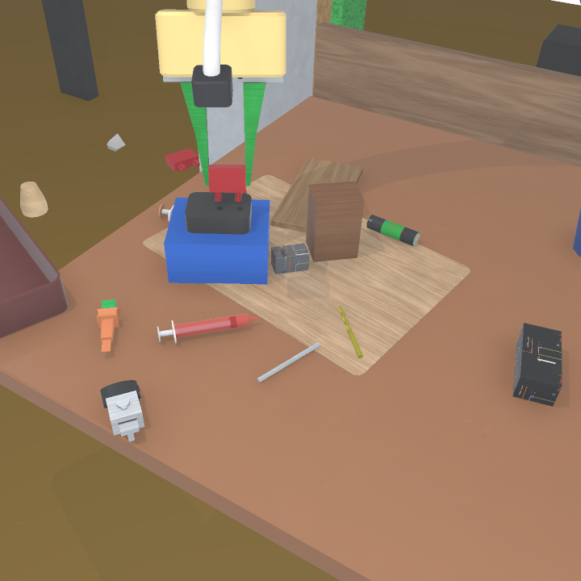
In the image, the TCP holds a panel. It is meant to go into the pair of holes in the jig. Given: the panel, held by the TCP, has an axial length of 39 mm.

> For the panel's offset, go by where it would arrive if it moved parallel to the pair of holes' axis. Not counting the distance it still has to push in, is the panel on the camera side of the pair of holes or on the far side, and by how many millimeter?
On the far side, 10.0 mm.
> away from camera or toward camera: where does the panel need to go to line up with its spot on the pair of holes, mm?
toward camera, 10.0 mm
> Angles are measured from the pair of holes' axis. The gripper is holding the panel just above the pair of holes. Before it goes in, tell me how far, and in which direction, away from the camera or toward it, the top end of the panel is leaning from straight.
13 degrees, away from the camera
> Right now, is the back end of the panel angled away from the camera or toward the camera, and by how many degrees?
Away from the camera, 13 degrees
